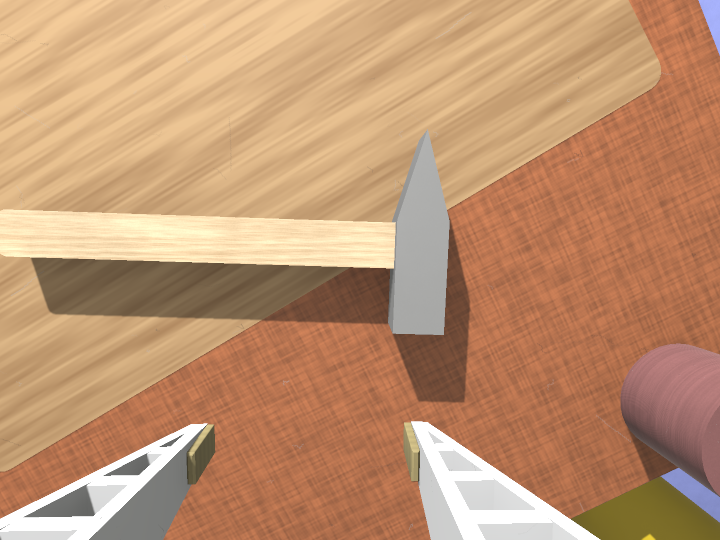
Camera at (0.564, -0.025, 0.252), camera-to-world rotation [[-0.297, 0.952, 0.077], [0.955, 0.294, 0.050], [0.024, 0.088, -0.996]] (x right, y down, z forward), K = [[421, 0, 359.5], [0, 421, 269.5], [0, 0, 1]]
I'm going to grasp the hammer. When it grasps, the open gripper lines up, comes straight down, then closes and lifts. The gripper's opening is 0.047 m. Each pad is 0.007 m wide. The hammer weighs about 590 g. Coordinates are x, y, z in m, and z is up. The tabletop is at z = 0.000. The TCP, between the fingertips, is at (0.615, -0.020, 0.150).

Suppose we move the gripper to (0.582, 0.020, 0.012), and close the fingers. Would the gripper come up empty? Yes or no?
No
